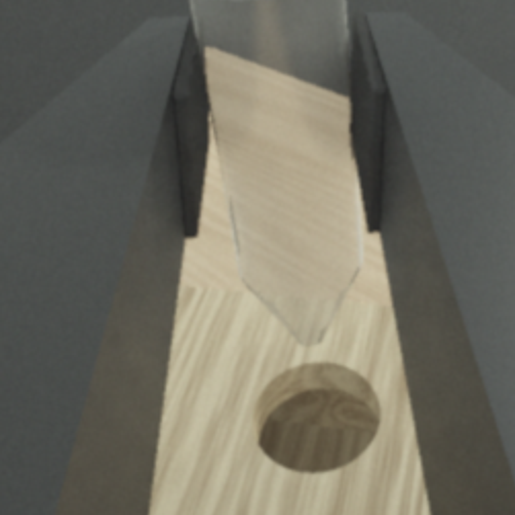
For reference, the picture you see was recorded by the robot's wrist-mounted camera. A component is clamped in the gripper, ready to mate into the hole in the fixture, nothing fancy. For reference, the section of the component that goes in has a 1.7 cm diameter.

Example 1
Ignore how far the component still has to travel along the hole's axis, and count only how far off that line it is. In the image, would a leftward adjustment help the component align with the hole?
Yes
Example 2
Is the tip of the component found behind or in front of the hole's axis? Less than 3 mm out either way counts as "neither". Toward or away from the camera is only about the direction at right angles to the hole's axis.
neither
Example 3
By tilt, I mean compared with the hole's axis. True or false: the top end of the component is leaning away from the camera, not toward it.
False
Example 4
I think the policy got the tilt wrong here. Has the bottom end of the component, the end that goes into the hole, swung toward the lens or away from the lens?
away
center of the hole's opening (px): (316,413)
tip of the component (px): (309,334)
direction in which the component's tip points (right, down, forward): [0.09, 0.85, 0.51]
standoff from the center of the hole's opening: 18 mm
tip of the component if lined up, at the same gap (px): (303,332)
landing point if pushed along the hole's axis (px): (322,415)
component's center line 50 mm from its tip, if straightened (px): (264,26)
